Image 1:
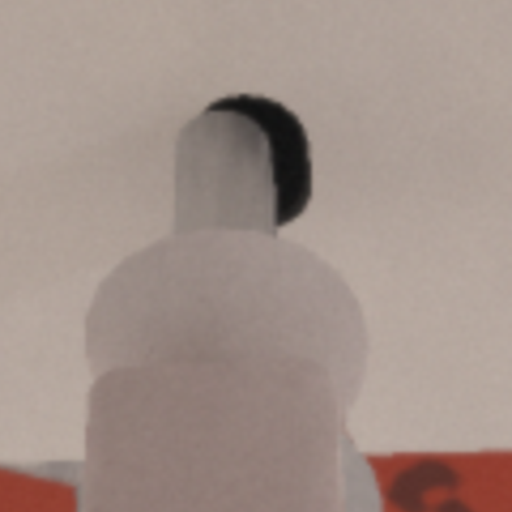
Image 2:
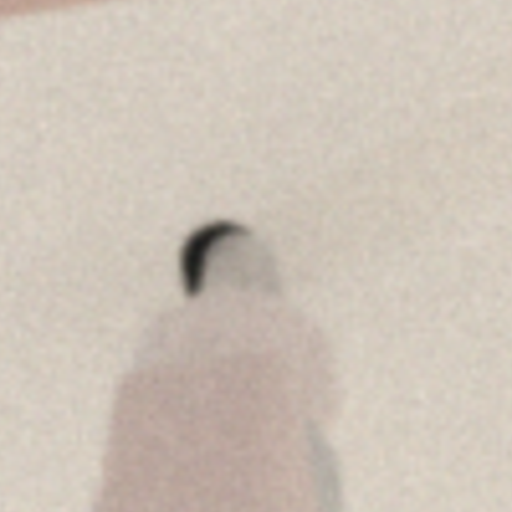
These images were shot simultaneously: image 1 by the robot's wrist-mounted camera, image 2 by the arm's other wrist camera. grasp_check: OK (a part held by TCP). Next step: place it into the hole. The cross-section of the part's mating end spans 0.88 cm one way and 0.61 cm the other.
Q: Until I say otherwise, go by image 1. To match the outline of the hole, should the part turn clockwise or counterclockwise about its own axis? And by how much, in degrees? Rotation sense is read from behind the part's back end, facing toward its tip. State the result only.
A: 0°
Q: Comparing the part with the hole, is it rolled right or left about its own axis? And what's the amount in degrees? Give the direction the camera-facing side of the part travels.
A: 0°
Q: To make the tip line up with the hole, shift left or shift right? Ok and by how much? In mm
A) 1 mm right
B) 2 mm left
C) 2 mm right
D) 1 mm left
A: C
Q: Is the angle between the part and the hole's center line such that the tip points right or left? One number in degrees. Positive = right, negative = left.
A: -3
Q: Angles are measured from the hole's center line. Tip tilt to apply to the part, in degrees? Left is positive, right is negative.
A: -3°
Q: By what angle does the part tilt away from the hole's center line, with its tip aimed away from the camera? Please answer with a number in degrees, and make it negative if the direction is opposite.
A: 2
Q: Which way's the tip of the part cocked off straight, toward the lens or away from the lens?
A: Away
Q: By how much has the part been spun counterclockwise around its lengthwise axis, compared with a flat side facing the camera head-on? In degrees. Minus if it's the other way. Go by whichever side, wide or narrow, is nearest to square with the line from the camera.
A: 5
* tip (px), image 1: (225, 168)
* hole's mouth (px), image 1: (251, 165)
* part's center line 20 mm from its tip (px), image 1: (228, 378)
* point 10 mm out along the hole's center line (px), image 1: (244, 268)
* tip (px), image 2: (244, 274)
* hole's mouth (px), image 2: (224, 274)
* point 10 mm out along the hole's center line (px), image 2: (225, 329)
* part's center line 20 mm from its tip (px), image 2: (233, 401)
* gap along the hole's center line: 0 mm
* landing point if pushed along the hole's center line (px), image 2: (244, 272)
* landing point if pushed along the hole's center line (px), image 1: (225, 164)
